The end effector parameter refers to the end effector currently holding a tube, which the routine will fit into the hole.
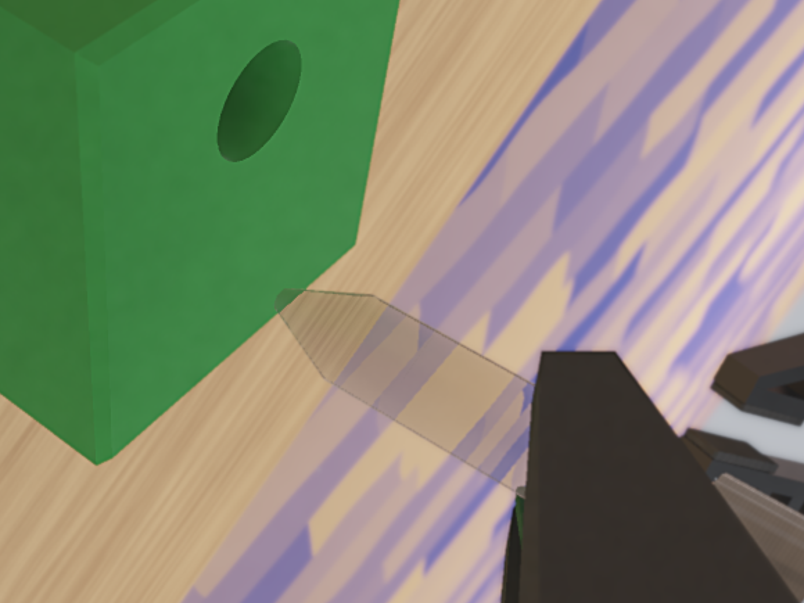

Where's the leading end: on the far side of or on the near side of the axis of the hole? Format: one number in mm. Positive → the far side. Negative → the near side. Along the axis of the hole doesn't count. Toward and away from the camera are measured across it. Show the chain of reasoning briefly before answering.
Leading end at [281, 298], hole at [260, 102]
Gap along the axis ≈ 10.5 mm
Pushed straight in, it lands at [202, 247]
Its miss has a component of 25.8 px to the far side
Scale that way ≈ 4.5 px/mm
Offset = 25.8 / 4.5 = 5.7 mm
=> 5.7
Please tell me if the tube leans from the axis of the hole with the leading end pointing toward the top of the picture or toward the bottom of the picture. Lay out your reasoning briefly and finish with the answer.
Leading end at [281, 298]
20 mm back along its center line: [444, 392]
If it were straight, that would be at [442, 405]
The difference has a component of 12.7 px toward the top of the picture
At about 10.46 px/mm, that's 12.7 / 10.46 = 1.2 mm
Its tail end leans asin(1.2 / 20) = 3° that way, so its leading end points toward the bottom of the picture
=> Down
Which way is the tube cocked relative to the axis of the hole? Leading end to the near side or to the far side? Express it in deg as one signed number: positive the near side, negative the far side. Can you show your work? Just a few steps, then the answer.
If it were straight, the tube would be seen about 68° from end-on
It's seen about 63° from end-on
Its tail end leans 68 - 63 = 5° to the near side, so its leading end points to the far side
=> -5
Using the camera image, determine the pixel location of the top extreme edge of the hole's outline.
[295, 44]
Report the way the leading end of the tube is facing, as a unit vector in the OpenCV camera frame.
[-0.78, -0.49, 0.39]
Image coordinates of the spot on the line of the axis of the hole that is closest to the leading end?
[344, 153]
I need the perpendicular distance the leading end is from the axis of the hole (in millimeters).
16.3 mm
